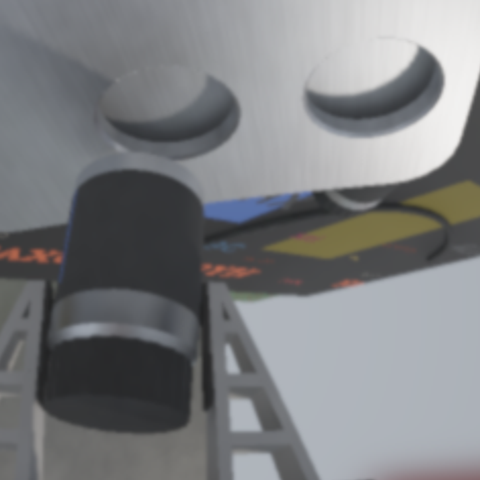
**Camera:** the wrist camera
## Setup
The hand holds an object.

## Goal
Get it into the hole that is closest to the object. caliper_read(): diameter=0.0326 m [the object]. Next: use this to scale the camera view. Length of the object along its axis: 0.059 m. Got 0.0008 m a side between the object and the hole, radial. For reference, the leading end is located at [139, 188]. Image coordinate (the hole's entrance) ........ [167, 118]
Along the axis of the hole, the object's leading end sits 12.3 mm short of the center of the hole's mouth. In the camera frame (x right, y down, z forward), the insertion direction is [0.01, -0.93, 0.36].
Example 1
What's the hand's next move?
Tilt the object's rear end 5° right and 4° to the far side, pivoting on its leading end. Shift the object 7.1 mm right and 12.9 mm to the near side. Then slide it straight in.
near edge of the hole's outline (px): [167, 69]
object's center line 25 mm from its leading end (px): [130, 275]
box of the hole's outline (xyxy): [97, 69, 236, 159]
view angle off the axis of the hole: 49°
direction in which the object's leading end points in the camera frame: [0.10, -0.91, 0.41]
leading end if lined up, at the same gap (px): [168, 158]
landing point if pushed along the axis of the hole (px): [139, 150]
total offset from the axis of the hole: 14.8 mm
